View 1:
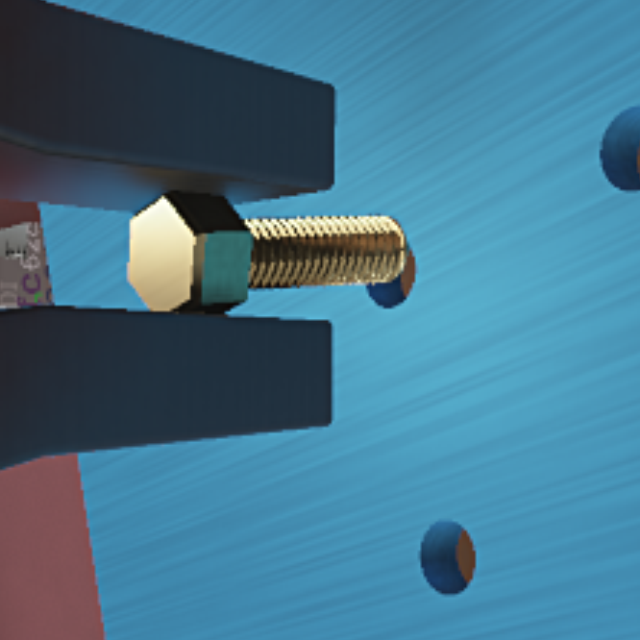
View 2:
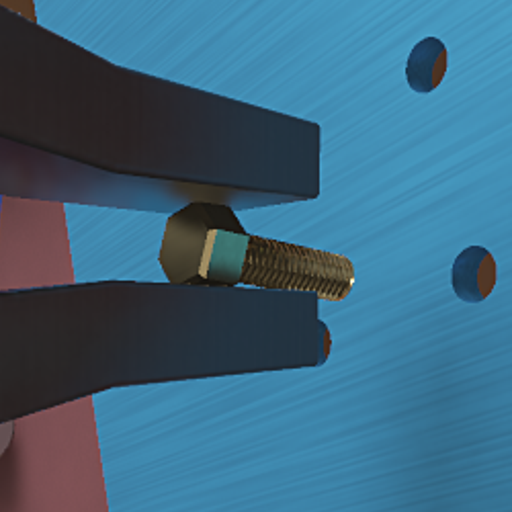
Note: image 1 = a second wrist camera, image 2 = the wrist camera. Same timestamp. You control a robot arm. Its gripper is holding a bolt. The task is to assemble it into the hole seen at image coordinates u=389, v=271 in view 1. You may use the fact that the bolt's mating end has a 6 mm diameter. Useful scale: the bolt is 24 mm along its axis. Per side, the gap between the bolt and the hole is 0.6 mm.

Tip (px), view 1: (385, 248)
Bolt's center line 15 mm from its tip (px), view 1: (252, 254)
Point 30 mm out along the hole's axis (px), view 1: (138, 250)
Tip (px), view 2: (338, 278)
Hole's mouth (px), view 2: (473, 274)
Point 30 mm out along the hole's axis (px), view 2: (291, 259)
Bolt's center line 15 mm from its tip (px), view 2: (246, 259)
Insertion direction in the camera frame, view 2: [0.78, 0.00, 0.63]
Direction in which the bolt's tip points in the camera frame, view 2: [0.77, 0.10, 0.63]
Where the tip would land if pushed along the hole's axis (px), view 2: (404, 283)
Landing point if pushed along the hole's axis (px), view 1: (478, 257)

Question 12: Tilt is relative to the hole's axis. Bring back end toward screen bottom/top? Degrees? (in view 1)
Toward screen top, 6°

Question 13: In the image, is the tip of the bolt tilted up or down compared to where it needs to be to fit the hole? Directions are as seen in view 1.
up

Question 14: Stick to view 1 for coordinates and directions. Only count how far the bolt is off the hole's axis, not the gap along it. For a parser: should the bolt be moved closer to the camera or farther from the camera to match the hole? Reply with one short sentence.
It should be moved farther from the camera.

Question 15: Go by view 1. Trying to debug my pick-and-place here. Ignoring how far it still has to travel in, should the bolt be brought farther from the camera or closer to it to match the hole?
Farther

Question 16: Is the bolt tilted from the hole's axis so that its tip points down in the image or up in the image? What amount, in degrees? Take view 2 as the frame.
6 degrees down
